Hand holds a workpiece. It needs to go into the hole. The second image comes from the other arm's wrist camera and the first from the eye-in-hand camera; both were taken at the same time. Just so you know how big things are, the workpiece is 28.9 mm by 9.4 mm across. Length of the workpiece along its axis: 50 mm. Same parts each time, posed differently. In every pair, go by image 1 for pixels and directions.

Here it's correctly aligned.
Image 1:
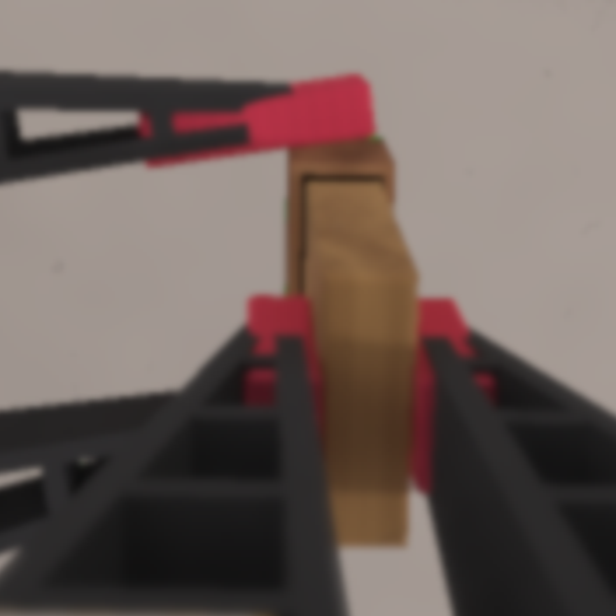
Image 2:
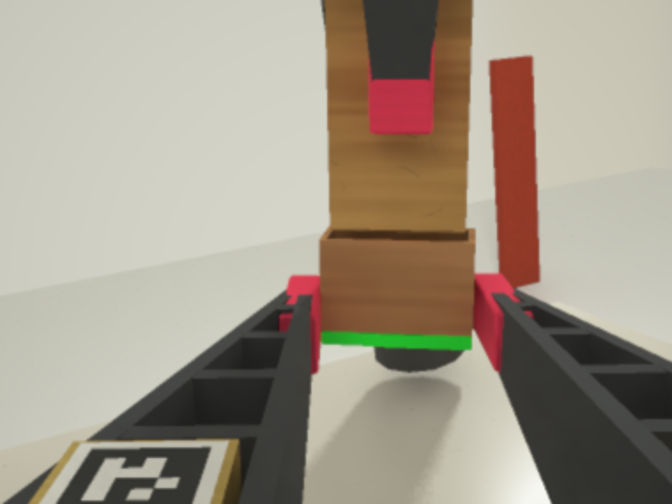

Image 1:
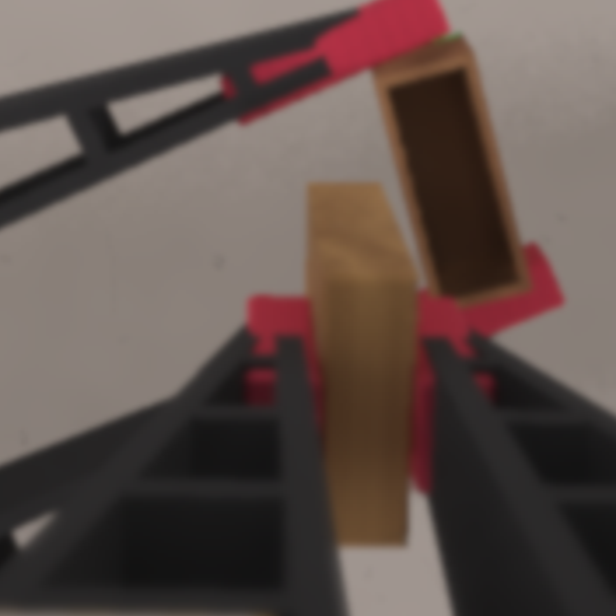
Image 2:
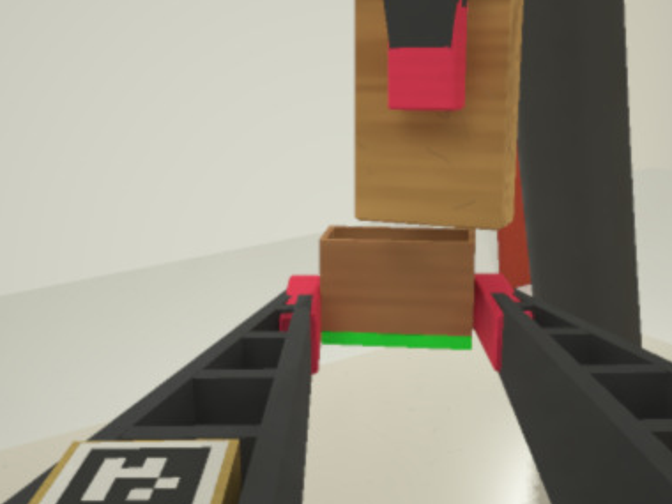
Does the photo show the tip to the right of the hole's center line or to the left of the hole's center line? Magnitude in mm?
15 mm left
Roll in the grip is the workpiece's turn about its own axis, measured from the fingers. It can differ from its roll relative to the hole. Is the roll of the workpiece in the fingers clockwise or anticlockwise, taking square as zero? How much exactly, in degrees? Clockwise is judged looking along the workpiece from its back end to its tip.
0°
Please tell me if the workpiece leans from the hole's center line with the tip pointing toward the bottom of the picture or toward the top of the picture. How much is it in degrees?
1° down
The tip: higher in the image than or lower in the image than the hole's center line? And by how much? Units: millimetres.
13 mm lower
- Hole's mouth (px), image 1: (453, 186)
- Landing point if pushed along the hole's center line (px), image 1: (340, 276)
